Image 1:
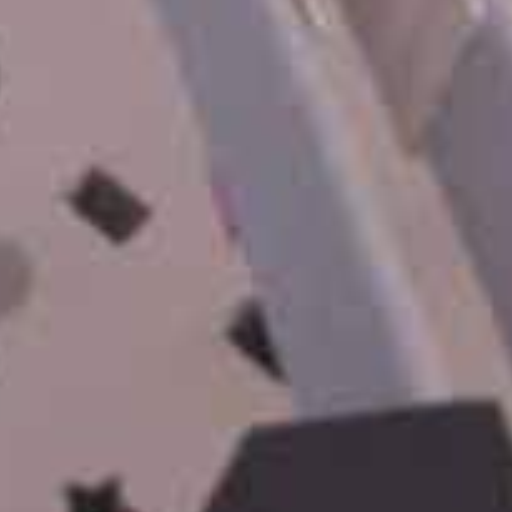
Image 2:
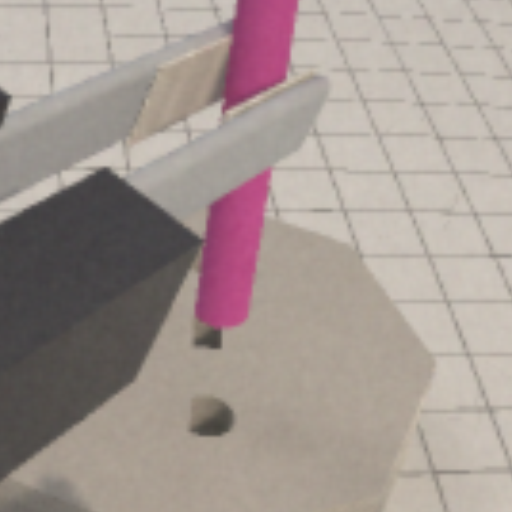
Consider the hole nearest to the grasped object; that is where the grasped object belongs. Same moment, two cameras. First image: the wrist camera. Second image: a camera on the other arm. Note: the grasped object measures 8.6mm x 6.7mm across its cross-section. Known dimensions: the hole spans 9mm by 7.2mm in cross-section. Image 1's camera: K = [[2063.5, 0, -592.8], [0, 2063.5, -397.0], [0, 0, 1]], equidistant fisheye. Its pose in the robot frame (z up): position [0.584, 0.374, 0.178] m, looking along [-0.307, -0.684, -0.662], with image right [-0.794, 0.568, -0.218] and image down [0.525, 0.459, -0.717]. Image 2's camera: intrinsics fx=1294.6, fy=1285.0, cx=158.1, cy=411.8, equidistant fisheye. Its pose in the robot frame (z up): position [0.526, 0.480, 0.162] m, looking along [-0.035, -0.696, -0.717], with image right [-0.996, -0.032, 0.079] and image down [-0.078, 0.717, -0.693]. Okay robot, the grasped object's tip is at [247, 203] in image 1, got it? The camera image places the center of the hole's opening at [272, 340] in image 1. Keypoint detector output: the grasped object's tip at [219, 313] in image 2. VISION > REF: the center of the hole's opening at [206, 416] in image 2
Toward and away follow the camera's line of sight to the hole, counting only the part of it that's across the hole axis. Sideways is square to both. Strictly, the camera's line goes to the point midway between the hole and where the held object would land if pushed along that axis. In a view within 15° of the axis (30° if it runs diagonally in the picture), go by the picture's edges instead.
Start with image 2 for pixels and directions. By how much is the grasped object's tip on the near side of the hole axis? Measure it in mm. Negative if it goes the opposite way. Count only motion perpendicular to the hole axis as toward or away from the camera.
-5.6
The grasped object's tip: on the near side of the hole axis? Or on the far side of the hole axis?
Far side
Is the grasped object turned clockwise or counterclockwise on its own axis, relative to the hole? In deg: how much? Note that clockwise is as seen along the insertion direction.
35° clockwise
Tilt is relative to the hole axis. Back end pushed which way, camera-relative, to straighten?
Toward the camera.
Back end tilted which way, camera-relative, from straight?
Away from the camera.
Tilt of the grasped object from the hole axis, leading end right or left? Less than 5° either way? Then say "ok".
ok
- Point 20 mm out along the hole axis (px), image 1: [303, 228]
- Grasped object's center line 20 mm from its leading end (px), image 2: [236, 201]
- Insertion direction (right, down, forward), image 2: [-0.08, 0.69, 0.72]
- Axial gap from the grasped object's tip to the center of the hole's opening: 17.1 mm
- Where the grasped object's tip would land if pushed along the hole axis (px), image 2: [208, 391]
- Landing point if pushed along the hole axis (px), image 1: [225, 300]
